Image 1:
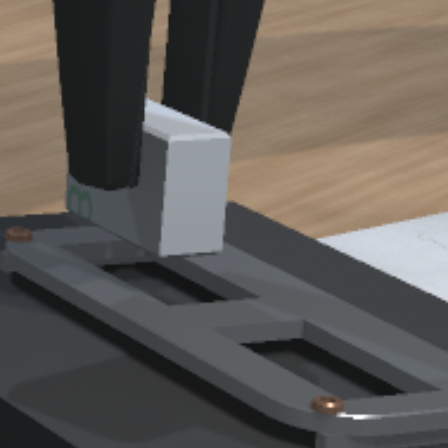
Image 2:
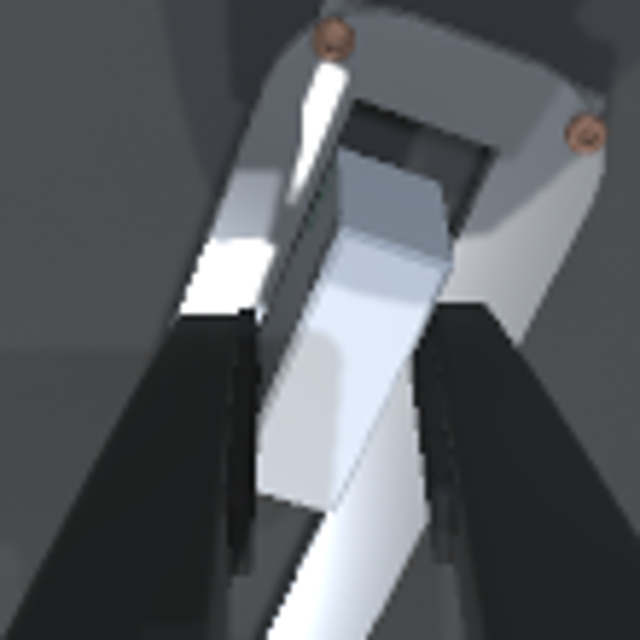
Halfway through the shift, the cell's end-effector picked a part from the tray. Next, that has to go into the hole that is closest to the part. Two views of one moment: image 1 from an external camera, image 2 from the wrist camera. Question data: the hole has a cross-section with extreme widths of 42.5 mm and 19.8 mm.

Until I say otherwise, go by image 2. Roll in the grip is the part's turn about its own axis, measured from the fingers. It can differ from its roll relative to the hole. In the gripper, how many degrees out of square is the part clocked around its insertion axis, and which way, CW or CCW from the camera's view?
23° CW
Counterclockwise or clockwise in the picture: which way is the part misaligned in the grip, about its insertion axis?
clockwise
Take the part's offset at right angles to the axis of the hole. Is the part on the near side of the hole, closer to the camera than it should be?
Yes
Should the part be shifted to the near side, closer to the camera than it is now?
No
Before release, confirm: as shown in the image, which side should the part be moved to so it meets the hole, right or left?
Right
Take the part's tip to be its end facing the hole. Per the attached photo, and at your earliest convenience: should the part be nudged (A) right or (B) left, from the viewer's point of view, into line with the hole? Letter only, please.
A
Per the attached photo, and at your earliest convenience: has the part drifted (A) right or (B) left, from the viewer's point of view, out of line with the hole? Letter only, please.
B
